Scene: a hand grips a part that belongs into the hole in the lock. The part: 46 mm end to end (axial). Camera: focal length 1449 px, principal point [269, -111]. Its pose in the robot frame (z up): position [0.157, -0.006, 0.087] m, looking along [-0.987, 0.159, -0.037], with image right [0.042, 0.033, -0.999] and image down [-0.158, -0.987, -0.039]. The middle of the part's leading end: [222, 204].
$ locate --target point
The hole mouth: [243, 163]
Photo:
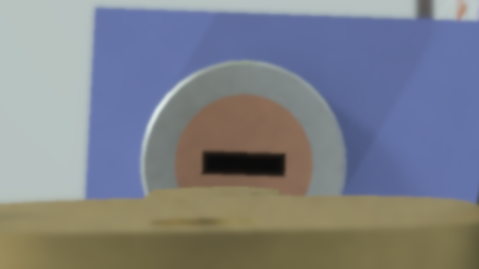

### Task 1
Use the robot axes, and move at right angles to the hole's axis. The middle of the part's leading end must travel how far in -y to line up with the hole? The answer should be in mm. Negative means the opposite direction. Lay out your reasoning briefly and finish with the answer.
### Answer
Move right ≈ 2.8 mm, along [0.00, 0.03, -1.00]
Move down in the image ≈ -0.9 mm, along [0.00, -1.00, -0.03]
y: 2.8 × 0.03 + -0.9 × -1.0 = 1.0 mm
Answer: -1.0

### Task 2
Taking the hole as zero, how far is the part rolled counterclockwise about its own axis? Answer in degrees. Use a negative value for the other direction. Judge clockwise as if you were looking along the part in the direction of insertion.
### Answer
+3

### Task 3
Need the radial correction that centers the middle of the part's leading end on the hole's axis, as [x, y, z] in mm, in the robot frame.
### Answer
[0.0, 0.9, -2.8]

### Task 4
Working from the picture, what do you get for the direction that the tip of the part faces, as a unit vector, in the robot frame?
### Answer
[-1.00, 0.00, -0.03]

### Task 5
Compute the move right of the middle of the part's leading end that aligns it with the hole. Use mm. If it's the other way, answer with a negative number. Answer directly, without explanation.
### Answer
+2.8

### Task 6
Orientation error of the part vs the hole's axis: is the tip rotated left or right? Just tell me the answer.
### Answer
right

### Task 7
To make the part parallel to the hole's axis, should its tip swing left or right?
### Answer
left

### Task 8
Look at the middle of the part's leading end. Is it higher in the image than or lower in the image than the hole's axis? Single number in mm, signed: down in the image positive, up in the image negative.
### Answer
+0.9

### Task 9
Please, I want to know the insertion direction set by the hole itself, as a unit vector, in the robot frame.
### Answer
[-1.00, 0.00, 0.00]
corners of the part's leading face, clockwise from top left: [203, 187], [242, 186], [242, 221], [203, 221]
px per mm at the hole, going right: 9.6
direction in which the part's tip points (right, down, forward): [-0.02, 0.16, 0.99]
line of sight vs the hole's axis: 2°

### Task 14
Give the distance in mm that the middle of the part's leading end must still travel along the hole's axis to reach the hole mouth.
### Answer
Can't tell exactly when looking along the axis: roughly 52 to 68 mm. A side view would settle it.
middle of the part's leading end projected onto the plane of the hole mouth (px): [216, 172]
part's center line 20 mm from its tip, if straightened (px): [226, 226]
